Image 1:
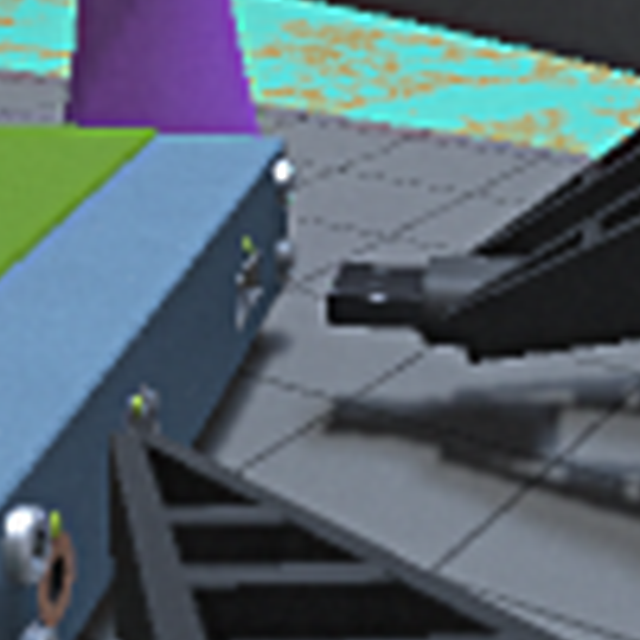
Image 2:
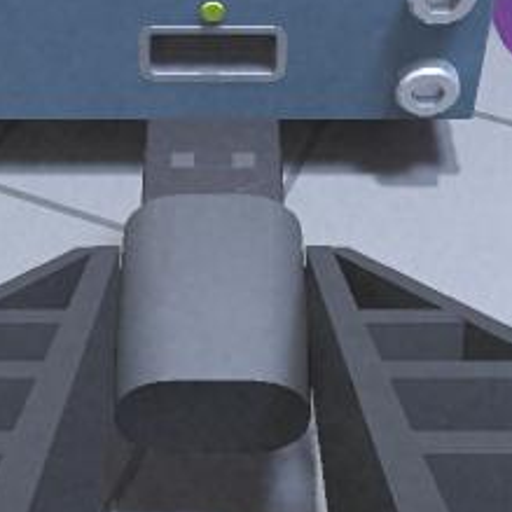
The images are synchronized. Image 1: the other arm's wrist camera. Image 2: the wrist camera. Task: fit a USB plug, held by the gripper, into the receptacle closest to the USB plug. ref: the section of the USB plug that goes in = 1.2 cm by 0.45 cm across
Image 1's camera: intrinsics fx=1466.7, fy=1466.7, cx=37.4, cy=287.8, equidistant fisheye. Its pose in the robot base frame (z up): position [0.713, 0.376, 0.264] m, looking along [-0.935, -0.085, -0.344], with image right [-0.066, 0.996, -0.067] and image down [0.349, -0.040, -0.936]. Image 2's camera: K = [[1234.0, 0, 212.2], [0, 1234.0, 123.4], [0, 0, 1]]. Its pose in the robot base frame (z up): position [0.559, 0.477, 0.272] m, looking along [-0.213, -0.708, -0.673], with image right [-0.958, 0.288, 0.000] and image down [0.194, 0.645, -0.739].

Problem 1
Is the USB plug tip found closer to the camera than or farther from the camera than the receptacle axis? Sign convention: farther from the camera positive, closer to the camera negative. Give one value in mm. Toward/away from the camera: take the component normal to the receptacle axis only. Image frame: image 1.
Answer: 0
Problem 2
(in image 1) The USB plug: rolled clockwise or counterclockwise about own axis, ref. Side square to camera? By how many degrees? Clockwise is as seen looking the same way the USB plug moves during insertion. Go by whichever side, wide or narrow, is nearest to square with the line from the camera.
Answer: Hard to tell from this view: probably between 15.0 degrees counterclockwise and 47.0 degrees counterclockwise. A closer look or another angle would help.
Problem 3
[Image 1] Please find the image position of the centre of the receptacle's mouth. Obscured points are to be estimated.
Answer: (248, 287)
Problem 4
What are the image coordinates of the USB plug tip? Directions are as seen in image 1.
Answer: (334, 292)
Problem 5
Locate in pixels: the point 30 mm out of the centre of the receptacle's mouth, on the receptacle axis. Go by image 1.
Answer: (474, 302)
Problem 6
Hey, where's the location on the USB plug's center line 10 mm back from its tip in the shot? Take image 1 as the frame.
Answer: (410, 297)
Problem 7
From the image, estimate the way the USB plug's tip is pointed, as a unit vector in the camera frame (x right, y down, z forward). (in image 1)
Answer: [-0.93, -0.06, 0.35]
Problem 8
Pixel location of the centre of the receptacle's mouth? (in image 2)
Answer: (212, 54)
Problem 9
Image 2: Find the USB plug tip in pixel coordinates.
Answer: (213, 134)
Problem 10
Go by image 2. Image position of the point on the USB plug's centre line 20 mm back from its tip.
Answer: (212, 306)
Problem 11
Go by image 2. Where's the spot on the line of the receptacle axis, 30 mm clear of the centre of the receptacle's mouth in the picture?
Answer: (212, 290)
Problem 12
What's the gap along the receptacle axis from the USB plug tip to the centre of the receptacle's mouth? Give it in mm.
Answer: 12 mm
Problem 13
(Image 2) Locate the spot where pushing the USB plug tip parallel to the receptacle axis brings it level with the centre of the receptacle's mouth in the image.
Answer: (213, 54)
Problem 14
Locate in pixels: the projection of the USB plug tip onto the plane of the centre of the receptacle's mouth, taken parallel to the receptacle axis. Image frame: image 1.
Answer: (248, 287)
